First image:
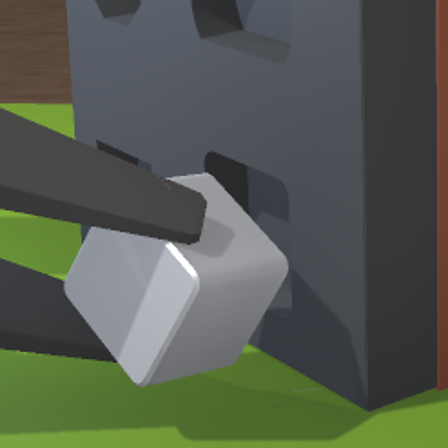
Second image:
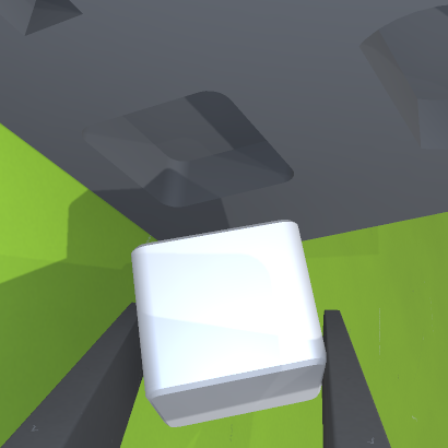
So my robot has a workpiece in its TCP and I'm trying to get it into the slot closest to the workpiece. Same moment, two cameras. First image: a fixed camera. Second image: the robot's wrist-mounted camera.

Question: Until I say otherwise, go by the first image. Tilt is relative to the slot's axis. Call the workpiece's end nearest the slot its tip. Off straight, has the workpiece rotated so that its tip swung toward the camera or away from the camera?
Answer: Away from the camera

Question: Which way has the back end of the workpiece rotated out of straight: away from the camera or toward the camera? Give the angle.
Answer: Toward the camera, 14°

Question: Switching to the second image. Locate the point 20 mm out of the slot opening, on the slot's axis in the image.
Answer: (176, 266)

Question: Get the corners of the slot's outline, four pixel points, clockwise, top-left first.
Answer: (72, 130), (218, 86), (300, 178), (169, 209)

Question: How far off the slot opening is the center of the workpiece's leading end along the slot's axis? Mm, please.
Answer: 13.9 mm

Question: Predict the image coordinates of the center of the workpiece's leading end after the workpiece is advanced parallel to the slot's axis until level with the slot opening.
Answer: (226, 189)

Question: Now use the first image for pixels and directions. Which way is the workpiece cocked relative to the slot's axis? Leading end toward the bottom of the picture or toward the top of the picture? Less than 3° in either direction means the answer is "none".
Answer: down

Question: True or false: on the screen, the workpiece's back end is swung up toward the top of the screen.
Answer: True

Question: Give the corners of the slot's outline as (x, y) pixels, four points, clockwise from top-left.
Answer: (203, 147), (288, 182), (292, 322), (209, 278)

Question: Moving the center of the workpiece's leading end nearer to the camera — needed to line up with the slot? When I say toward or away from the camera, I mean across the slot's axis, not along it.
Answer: no

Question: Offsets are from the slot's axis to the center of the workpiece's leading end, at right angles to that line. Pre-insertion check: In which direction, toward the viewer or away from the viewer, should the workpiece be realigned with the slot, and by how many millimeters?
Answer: Away from the viewer, 10.2 mm

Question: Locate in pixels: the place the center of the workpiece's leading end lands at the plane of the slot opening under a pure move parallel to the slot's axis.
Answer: (283, 250)

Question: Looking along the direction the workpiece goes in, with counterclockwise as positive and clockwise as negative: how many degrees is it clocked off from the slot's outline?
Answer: -27°

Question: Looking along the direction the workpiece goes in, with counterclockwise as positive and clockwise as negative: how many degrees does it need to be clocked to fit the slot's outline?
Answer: 27°

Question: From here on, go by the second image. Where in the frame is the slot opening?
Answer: (191, 155)

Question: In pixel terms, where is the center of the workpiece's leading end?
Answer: (219, 261)

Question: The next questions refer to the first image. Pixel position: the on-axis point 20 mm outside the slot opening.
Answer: (156, 258)

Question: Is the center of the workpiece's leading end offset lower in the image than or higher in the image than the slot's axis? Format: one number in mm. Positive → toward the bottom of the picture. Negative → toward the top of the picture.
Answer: 4.9

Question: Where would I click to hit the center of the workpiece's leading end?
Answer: (219, 268)

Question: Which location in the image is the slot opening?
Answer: (246, 232)

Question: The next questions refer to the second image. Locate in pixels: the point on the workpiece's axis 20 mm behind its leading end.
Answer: (239, 382)

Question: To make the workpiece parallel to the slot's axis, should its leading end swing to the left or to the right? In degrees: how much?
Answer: right, 14°

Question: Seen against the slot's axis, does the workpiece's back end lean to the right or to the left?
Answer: right
